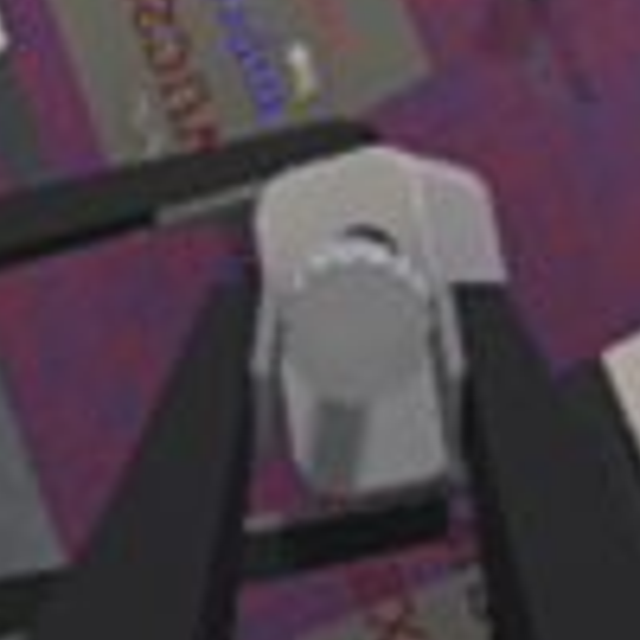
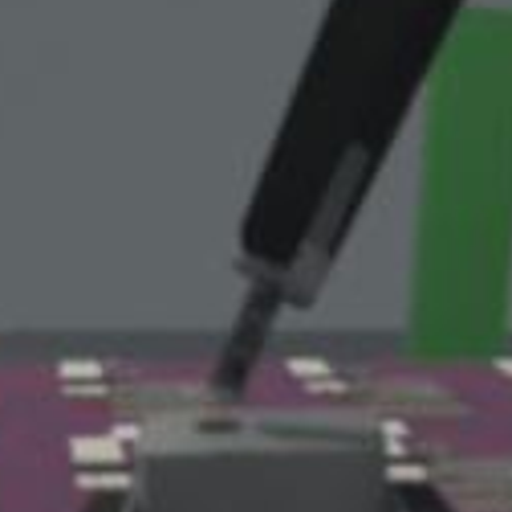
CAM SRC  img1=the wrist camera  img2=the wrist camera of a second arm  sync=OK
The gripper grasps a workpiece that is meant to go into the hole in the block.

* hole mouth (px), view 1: (363, 264)
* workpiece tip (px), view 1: (356, 261)
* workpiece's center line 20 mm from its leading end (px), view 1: (356, 316)
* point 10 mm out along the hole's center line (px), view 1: (318, 257)
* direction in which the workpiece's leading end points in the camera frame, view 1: [-0.04, -0.25, 0.97]
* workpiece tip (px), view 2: (223, 394)
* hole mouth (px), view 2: (221, 425)
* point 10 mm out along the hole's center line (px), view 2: (219, 359)
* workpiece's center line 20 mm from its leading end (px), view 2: (275, 272)
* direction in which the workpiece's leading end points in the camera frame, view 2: [-0.38, 0.92, -0.10]
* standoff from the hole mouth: 4.3 mm
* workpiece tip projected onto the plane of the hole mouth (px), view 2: (223, 422)
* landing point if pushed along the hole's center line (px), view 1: (374, 264)

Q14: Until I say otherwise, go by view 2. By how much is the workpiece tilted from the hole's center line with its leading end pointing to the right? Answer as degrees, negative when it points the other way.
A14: -25

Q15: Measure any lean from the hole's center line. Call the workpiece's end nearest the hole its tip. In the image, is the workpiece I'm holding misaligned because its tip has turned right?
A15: No

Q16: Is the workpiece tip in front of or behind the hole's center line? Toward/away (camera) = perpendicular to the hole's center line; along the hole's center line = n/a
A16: behind

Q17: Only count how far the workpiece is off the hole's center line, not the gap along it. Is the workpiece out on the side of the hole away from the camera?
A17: Yes

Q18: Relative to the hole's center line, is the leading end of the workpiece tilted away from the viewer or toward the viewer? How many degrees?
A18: toward, 23°

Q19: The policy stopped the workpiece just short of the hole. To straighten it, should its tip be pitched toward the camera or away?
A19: Its tip should be pitched away from the camera.
